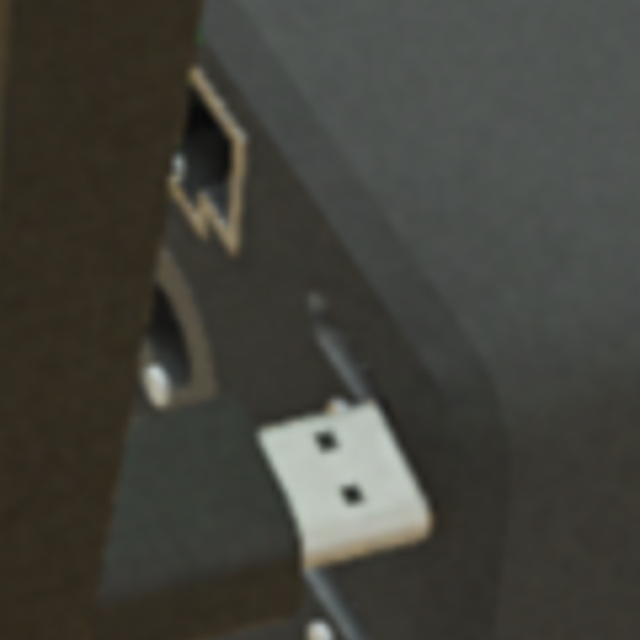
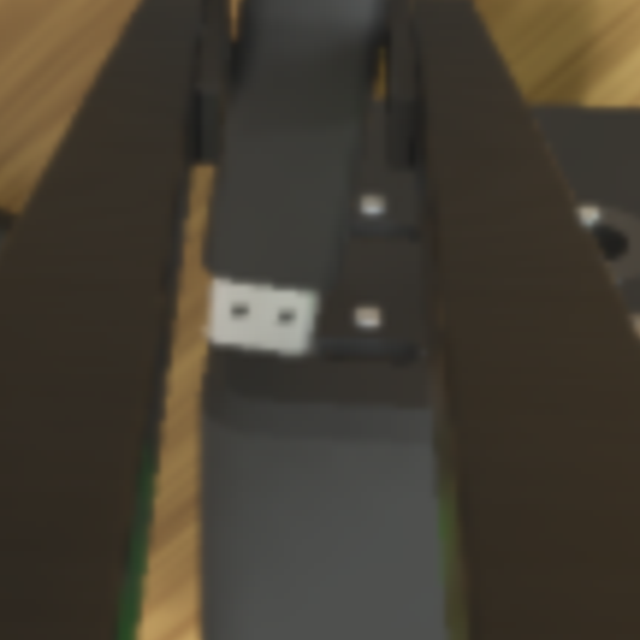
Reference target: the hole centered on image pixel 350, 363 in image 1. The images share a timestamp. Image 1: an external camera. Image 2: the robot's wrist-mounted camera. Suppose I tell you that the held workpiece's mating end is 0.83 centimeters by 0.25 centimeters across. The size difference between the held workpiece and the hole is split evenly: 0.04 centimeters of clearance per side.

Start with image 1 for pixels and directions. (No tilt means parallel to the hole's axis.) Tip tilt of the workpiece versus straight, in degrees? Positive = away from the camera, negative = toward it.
-6°
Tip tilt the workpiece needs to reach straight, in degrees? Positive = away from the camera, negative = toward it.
+6°
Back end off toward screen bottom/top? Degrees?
Toward screen top, 5°
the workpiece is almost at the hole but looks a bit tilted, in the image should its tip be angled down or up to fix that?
its tip should be angled up.
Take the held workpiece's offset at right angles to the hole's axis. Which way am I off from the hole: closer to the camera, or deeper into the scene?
Closer to the camera.
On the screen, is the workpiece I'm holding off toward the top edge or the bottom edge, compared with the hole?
bottom
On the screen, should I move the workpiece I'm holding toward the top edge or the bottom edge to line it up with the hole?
top
